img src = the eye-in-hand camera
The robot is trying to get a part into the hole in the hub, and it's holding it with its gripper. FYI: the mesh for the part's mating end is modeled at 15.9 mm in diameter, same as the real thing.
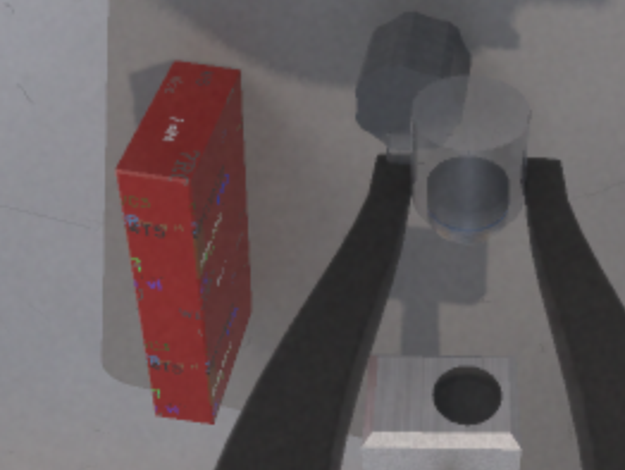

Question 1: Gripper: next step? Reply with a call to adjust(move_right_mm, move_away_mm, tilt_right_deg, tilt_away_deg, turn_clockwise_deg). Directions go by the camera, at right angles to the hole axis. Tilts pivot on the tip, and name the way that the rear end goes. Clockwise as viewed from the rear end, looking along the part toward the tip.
adjust(1.4, -1.6, 0, 0, 0)
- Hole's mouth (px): x=467, y=394
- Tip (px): x=467, y=215
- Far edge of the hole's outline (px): x=468, y=365
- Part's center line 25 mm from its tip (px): x=470, y=117
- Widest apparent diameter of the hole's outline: 70 px
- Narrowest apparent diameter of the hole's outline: 59 px
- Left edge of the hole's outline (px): x=432, y=393
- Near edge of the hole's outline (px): x=466, y=425
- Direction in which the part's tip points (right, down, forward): [-0.02, 0.78, 0.62]
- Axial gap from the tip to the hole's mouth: 56.5 mm
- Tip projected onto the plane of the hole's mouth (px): x=461, y=388
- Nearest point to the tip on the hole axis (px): x=474, y=222
